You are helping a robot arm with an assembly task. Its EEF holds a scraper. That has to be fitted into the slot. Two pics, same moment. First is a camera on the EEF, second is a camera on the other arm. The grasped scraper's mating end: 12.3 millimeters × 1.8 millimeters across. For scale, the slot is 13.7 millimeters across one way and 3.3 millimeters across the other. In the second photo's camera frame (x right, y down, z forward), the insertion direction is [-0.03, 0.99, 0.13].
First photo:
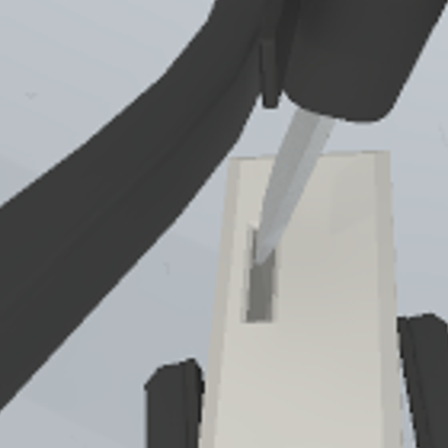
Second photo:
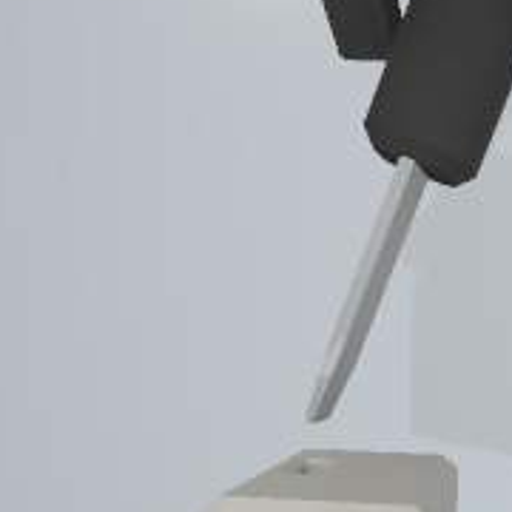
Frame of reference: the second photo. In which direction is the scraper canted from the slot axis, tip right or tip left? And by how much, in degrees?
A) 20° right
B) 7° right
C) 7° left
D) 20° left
D
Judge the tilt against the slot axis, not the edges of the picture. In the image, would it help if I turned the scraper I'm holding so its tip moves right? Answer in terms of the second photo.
Yes
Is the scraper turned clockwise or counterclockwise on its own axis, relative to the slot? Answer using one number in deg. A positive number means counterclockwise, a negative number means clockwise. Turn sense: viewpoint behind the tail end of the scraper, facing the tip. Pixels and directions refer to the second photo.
-3
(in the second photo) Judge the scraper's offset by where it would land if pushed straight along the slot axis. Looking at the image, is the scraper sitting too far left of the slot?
No
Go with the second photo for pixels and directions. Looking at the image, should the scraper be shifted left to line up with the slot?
Yes
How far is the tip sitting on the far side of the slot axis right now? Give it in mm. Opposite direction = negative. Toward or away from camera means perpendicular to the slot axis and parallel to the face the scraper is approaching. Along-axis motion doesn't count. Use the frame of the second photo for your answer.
2
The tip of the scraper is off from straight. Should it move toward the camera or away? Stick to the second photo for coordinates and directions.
toward
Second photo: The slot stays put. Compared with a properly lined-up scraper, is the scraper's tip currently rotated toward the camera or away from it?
The tip is rotated 5° away from the camera.
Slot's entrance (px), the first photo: [261, 269]
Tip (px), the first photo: [262, 232]
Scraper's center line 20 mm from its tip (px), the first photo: [302, 143]
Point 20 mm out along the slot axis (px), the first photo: [245, 179]
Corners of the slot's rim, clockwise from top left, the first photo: [252, 225], [276, 224], [270, 316], [245, 318]
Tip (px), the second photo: [317, 419]
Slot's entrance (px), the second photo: [309, 465]
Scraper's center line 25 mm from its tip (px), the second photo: [389, 234]
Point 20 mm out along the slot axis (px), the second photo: [312, 307]
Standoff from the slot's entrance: 6 mm
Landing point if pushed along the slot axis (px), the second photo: [316, 464]
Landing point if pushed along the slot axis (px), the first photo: [266, 256]
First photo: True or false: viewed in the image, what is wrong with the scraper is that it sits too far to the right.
True
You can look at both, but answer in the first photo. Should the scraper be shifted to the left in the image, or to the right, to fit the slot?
It should be shifted to the left.
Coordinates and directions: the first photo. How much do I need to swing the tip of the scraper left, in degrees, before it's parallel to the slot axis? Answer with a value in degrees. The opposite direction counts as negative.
-20
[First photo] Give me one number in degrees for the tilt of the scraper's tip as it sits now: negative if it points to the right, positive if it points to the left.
+20°
